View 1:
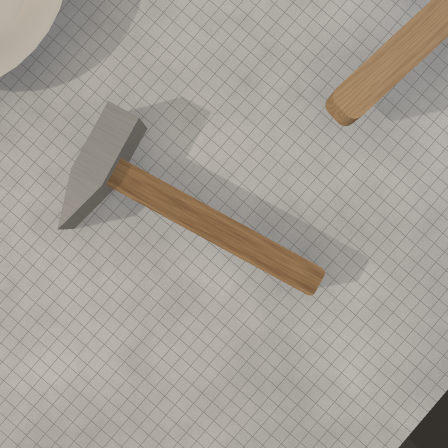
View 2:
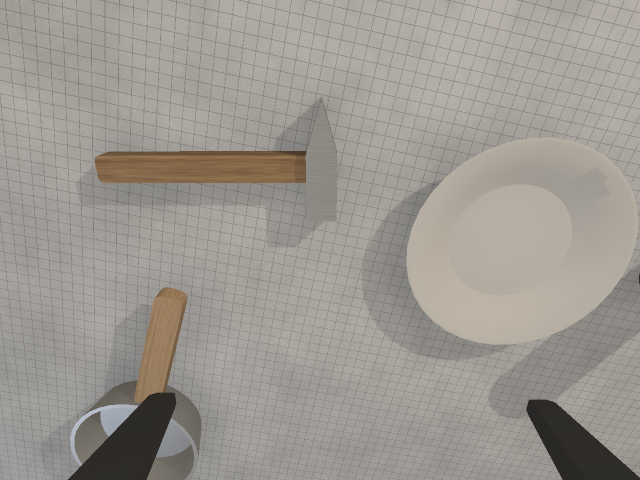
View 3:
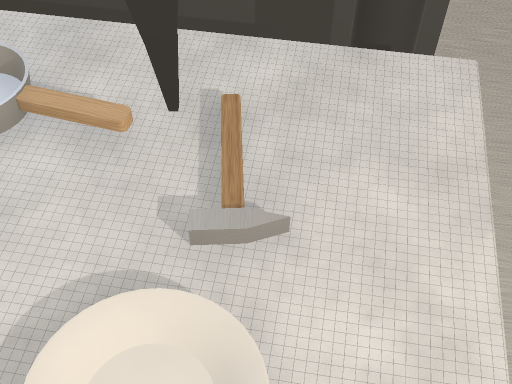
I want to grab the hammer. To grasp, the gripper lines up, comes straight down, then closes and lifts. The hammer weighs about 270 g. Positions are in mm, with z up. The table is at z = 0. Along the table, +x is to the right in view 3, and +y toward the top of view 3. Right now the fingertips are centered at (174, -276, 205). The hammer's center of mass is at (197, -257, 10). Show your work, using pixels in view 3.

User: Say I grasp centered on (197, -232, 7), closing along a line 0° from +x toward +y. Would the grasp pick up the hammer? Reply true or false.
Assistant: Open fingertips: (172, 197) and (290, 197)
Their height above the table: 7 mm
Way in: clear.
The fingers overlap it by 9 mm from their tips.
Width at the pads: 19 mm
Once gripped, the pads press on it head-on.
Weight: about 270 g
Center of mass: (230, 217), 25 mm horizontally from the middle of where it's gripped
The pads can hold that.
Answer: true
